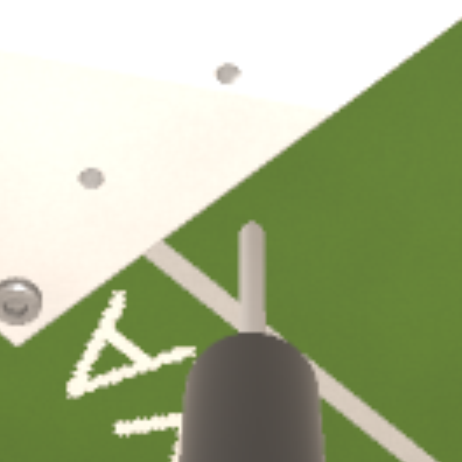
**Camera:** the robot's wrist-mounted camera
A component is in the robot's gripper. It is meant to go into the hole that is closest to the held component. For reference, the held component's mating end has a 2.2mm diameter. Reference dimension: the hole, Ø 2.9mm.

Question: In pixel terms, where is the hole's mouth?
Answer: [228, 74]

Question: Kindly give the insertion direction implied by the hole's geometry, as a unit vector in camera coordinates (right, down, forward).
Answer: [0.00, -0.46, 0.89]

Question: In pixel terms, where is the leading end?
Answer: [251, 222]

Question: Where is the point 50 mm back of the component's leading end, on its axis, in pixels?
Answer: [251, 450]

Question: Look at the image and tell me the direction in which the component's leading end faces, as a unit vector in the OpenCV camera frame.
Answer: [0.00, -0.19, 0.98]

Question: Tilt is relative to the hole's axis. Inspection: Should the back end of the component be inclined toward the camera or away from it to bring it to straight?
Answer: The back end should be inclined 17° away from the camera.

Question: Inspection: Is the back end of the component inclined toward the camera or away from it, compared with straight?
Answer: The back end is inclined 17° toward the camera.

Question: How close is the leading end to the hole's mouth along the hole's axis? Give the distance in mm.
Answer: 29.5 mm

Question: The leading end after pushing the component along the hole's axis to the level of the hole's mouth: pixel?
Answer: [251, 66]
